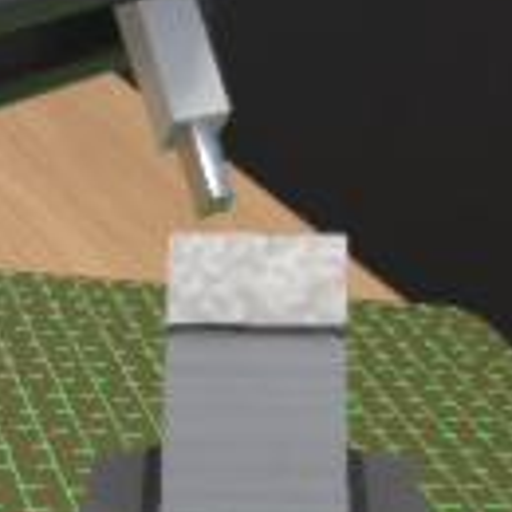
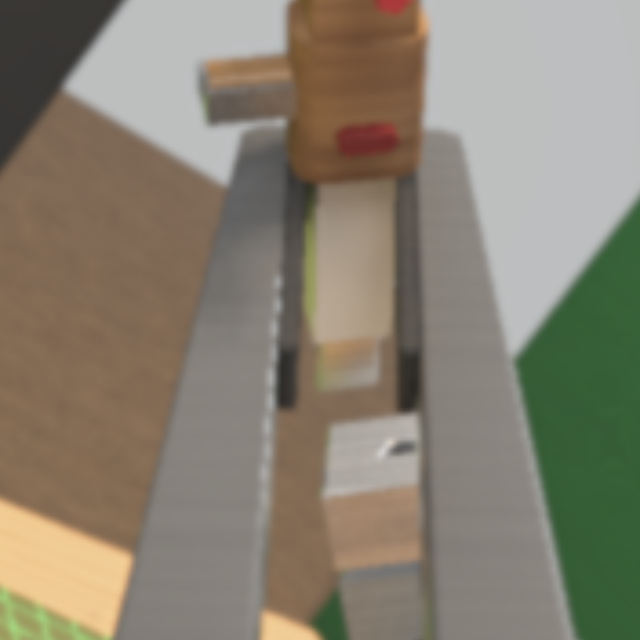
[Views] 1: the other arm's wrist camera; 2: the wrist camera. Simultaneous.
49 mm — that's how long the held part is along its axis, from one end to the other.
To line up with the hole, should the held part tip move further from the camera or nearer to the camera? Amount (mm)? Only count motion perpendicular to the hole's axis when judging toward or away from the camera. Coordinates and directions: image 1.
nearer, 4.2 mm

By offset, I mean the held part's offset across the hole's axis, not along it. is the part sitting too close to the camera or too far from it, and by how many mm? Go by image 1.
too far from the camera, 4.2 mm

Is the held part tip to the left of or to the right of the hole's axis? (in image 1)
left

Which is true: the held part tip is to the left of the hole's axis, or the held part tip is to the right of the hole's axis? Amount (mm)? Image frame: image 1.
left, 3.1 mm

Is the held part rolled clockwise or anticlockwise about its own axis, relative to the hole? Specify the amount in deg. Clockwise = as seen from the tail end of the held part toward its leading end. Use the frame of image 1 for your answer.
anticlockwise, 12°

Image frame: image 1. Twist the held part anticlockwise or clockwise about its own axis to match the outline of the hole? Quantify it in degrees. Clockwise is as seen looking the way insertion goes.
clockwise, 12°

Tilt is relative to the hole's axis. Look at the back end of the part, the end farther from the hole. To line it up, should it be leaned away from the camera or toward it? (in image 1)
Away

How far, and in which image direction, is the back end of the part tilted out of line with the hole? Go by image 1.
18° to the left

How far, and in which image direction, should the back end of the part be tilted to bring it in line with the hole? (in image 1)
18° to the right

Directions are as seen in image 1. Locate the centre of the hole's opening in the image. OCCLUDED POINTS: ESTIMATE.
[256, 279]

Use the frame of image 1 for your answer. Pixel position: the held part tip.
[217, 206]

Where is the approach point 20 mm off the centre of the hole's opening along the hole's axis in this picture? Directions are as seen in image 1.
[258, 56]

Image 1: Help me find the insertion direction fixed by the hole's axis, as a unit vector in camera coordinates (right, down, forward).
[-0.01, 0.93, -0.37]

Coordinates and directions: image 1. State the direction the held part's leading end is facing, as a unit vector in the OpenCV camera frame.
[0.29, 0.94, -0.17]

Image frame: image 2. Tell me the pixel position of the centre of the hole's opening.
[411, 445]

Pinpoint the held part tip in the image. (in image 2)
[345, 378]

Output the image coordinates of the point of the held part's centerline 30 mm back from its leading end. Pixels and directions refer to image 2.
[354, 84]

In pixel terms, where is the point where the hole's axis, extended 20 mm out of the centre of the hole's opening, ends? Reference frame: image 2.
[373, 234]

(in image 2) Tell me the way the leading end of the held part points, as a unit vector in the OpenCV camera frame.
[-0.01, 0.82, 0.57]

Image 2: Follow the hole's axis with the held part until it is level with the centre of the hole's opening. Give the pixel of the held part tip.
[362, 469]

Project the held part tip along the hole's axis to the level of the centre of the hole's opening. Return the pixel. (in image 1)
[215, 304]
